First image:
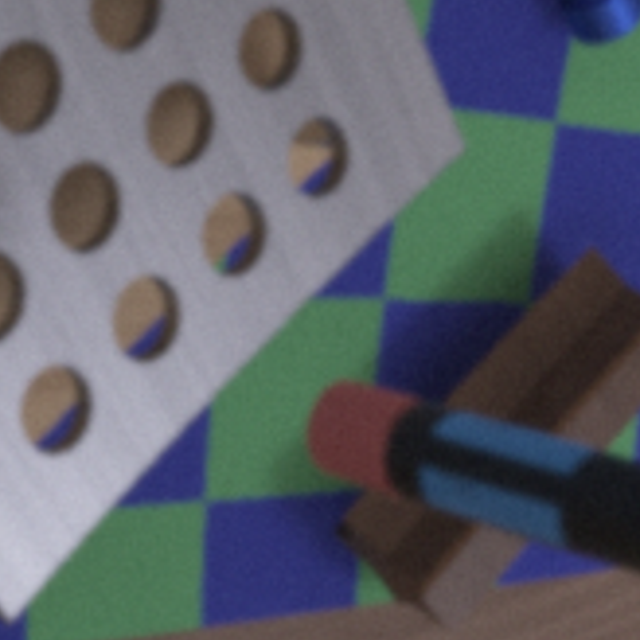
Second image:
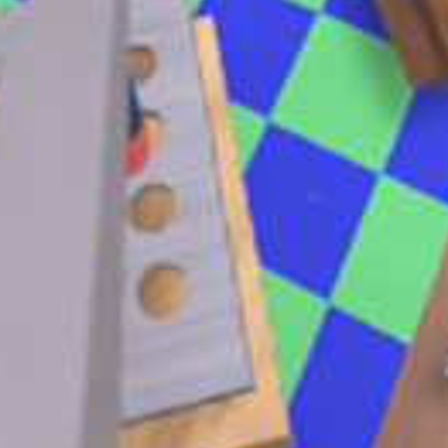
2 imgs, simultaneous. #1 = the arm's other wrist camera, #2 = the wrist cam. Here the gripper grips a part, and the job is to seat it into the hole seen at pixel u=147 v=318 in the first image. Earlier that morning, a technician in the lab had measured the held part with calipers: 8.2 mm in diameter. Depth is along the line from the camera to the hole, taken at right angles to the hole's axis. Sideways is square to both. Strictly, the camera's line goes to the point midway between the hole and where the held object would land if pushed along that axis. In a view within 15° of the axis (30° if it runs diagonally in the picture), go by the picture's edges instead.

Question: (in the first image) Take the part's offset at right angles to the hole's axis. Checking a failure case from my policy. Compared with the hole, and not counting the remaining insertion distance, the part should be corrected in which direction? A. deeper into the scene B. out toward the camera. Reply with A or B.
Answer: A
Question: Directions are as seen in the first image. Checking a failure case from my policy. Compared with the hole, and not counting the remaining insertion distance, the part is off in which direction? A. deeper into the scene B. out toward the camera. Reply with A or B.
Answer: B
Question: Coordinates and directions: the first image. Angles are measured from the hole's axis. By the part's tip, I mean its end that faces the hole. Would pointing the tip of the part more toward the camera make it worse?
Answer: Yes
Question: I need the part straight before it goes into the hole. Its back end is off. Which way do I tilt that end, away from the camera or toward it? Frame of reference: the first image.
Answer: Toward the camera.
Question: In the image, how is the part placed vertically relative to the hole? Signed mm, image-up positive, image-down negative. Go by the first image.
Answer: -5.0 mm
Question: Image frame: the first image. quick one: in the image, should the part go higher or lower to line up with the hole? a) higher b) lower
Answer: a
